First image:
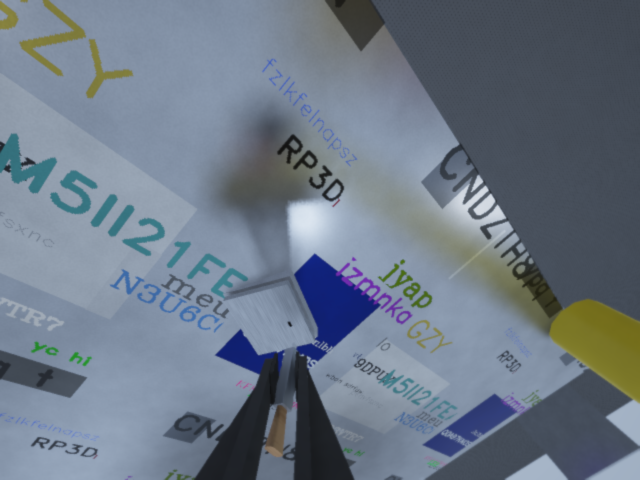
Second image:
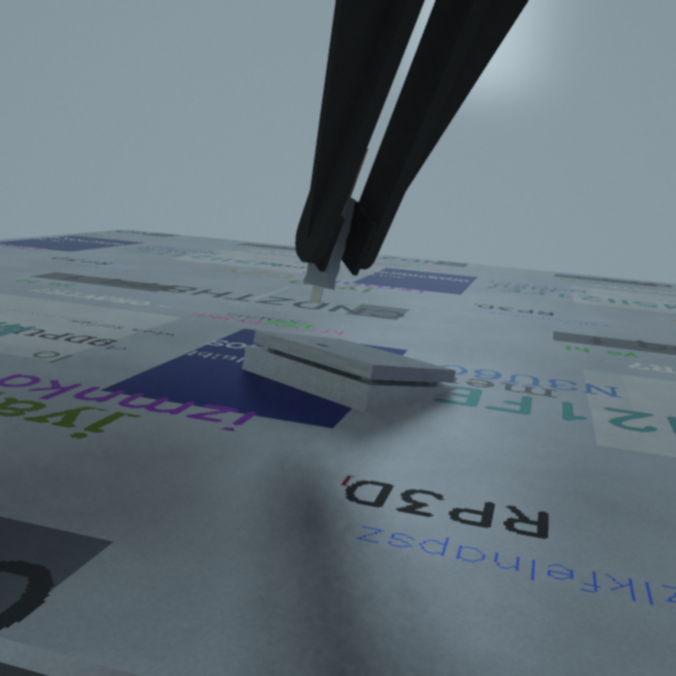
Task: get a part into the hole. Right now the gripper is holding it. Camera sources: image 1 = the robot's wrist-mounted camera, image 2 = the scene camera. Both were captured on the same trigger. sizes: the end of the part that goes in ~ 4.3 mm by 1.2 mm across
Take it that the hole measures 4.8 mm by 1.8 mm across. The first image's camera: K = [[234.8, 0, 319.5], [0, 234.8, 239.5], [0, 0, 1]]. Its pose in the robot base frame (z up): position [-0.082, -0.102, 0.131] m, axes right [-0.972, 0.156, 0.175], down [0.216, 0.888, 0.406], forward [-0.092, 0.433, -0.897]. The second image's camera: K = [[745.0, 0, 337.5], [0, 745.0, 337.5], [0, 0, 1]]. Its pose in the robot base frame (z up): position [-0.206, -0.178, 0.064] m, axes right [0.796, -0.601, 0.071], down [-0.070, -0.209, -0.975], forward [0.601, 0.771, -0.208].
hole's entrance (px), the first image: (289, 324)
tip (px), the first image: (294, 344)
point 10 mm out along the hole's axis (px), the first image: (288, 336)
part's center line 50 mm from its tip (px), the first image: (274, 446)
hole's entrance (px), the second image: (322, 345)
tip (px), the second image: (314, 302)
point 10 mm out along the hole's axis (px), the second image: (327, 314)
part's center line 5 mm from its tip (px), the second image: (318, 287)
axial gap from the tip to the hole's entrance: 13 mm
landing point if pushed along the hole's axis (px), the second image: (306, 341)
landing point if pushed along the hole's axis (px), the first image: (296, 327)
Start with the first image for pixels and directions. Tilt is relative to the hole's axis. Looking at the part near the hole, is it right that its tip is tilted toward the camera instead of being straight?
Yes
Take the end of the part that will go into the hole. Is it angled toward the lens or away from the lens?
Toward the lens
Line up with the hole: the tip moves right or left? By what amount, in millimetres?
left, 4 mm
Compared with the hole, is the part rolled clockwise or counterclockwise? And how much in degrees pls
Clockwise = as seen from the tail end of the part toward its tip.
Hard to tell from this view: probably between 33 deg clockwise and 15 deg counterclockwise. A closer look or another angle would help.
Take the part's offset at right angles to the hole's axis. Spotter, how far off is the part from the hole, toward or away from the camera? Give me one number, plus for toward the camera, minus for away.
-3 mm
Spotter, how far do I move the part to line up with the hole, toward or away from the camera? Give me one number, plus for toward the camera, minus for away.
+3 mm
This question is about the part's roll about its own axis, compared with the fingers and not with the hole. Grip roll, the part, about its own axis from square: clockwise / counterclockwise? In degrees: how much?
Can't tell exactly from this view: somewhere between 7 deg clockwise and 41 deg counterclockwise. A closer look or another angle would help.
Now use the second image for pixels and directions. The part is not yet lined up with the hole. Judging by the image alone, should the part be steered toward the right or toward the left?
Toward the right
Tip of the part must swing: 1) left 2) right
2
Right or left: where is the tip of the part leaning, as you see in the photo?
left
